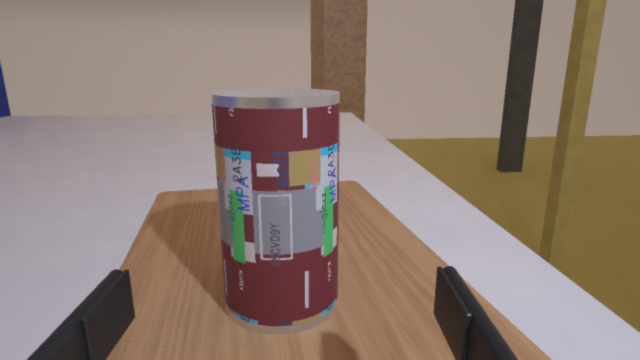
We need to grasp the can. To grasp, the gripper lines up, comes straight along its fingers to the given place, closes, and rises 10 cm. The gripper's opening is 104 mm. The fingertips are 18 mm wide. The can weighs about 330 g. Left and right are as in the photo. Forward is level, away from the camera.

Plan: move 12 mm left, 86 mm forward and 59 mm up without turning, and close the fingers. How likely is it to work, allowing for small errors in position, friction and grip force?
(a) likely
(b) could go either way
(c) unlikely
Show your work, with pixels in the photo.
Open fingertips: (166, 97) and (374, 97)
Their height above the table: 120 mm
Way in: clear.
The fingers overlap it by 24 mm from their tips.
Width at the pads: 62 mm
Once gripped, the pads press on it about 15° from head-on.
Weight: about 330 g
Center of mass: (279, 203)
The pads can hold that.
Answer: a
